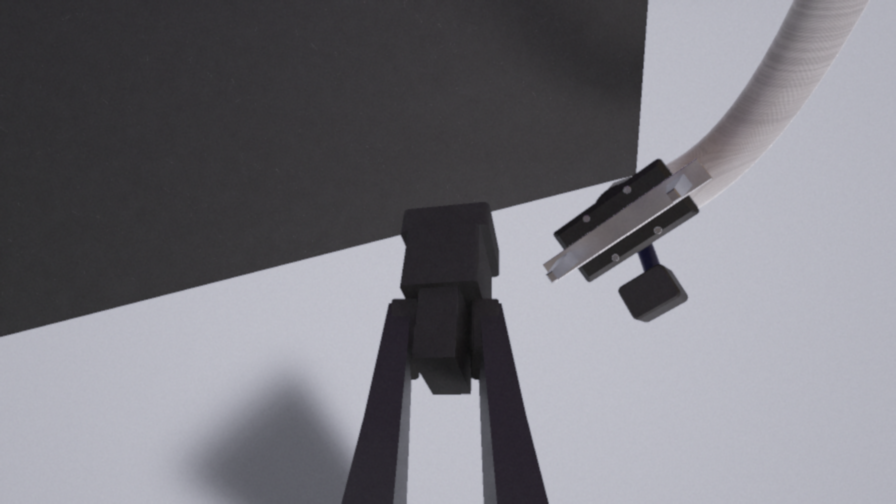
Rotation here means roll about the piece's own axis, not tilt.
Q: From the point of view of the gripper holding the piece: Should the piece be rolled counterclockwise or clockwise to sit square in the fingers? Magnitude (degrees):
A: 12.2° clockwise

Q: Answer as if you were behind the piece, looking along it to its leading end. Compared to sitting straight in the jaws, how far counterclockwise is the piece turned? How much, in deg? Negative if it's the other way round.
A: 12.2

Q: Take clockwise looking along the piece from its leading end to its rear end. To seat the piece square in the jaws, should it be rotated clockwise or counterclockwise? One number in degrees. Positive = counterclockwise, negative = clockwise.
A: 12.2
